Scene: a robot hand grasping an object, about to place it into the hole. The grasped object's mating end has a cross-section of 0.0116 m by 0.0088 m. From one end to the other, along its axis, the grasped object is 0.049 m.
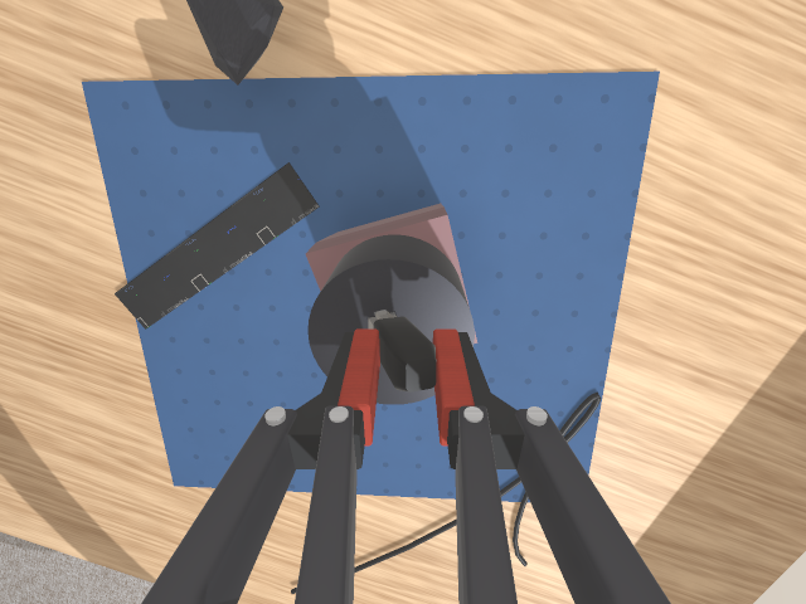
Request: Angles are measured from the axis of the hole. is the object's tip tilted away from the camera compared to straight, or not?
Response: yes
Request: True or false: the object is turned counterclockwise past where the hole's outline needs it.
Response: False
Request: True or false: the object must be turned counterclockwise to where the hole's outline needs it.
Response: True
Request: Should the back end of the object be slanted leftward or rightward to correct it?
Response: It should be slanted leftward.
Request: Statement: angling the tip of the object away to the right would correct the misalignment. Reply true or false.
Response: true
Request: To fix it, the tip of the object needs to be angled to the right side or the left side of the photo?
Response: It needs to be angled to the right side.
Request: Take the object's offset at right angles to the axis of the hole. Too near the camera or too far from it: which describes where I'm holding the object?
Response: Too near the camera.
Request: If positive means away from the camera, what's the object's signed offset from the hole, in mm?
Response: -1.2 mm
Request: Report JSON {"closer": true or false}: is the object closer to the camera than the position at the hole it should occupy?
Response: {"closer": true}
